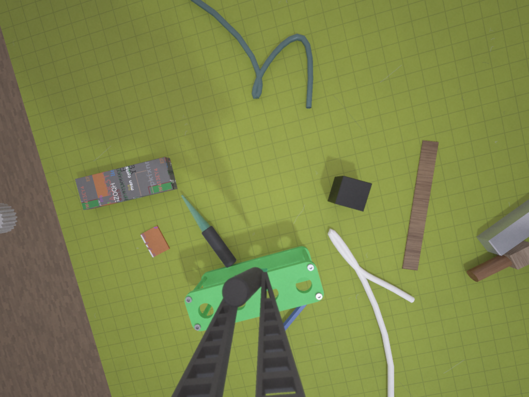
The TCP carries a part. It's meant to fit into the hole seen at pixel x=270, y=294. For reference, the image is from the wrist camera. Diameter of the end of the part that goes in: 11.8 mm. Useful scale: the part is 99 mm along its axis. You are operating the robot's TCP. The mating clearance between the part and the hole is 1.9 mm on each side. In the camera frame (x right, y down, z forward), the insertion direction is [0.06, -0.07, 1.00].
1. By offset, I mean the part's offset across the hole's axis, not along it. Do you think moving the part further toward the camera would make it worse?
Yes
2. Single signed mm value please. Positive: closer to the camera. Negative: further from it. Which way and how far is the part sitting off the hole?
24
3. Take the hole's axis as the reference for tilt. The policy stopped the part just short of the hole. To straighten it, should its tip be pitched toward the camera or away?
Its tip should be pitched toward the camera.
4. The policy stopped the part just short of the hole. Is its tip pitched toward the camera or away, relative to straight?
Its tip is pitched away from the camera.
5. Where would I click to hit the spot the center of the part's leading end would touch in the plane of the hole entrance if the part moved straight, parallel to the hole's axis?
(266, 268)
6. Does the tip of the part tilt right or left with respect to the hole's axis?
Right
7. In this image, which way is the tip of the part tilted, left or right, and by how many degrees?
Right, 7.9 degrees
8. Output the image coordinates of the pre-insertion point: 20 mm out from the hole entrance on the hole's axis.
(269, 305)
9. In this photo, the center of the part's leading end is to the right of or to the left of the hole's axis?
Left
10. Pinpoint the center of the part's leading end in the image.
(266, 269)
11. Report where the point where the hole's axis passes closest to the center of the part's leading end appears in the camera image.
(270, 294)
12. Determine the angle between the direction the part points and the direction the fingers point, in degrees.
30.1
